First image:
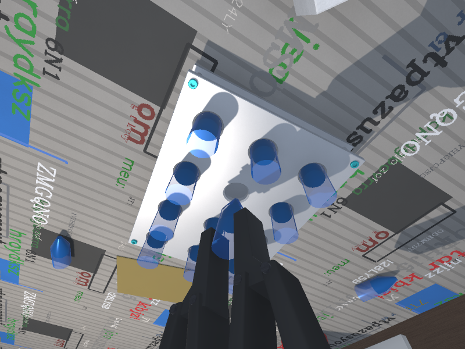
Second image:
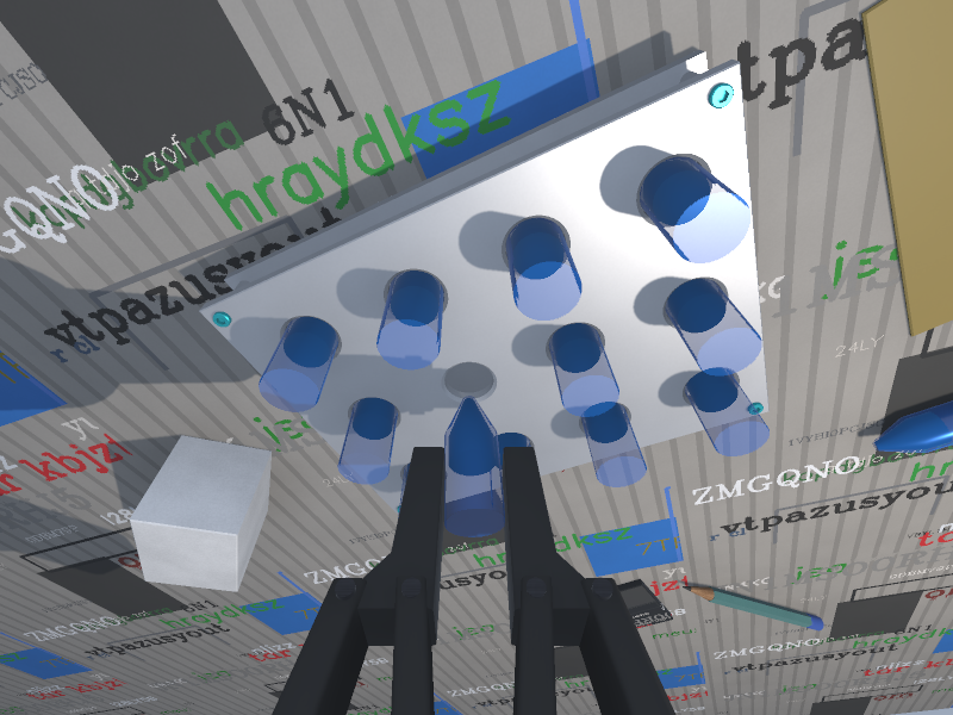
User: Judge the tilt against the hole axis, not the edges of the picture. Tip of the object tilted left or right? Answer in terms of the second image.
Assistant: Left
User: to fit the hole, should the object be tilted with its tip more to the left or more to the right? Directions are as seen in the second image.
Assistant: right
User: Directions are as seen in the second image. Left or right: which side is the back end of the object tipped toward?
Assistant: Right
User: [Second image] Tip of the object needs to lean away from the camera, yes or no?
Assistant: Yes
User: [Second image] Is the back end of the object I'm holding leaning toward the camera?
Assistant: No.
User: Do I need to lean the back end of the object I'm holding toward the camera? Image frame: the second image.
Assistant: Yes.
